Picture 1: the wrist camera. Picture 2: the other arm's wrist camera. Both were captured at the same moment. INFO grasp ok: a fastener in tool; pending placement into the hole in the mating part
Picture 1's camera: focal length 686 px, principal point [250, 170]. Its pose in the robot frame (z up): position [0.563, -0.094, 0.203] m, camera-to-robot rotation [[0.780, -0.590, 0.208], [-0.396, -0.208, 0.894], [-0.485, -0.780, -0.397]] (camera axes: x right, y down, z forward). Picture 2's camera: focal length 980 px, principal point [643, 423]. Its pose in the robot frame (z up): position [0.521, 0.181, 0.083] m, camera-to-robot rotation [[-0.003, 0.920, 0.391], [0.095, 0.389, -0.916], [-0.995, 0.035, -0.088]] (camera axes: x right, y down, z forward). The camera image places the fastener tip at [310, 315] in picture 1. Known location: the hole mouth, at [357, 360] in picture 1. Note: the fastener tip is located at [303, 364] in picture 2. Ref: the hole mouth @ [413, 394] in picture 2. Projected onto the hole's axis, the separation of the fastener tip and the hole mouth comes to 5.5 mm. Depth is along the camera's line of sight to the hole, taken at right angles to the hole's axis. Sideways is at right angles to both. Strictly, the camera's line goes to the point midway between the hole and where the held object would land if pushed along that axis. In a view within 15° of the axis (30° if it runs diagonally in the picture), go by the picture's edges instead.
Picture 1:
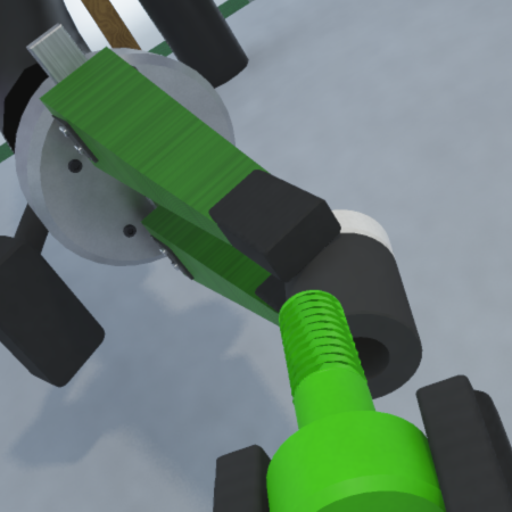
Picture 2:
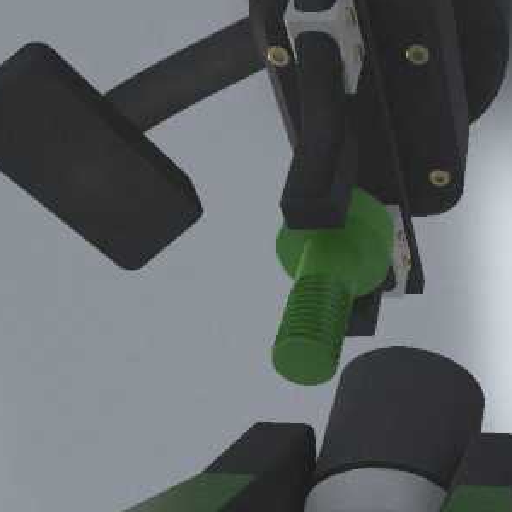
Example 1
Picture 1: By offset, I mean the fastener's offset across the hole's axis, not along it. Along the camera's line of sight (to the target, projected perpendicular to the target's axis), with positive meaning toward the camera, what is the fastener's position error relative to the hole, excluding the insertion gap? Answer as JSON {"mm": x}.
{"mm": 19.4}
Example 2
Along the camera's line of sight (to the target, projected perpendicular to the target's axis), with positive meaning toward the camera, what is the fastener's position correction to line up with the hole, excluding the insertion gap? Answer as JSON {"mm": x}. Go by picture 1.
{"mm": -19.4}
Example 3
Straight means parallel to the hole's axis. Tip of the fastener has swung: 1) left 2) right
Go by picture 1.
1
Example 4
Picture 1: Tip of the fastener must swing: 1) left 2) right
2
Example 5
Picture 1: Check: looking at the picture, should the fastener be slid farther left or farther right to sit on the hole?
Farther right
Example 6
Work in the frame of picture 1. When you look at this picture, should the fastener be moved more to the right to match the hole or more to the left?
right
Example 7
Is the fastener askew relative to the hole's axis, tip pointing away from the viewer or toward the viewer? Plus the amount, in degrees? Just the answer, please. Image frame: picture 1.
6° away
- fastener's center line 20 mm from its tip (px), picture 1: [331, 397]
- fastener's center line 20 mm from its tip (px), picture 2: [322, 296]
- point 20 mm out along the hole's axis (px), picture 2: [429, 315]
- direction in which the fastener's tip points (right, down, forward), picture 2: [0.06, 0.71, -0.70]
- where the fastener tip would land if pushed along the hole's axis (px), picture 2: [296, 387]
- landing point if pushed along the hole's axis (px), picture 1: [307, 294]
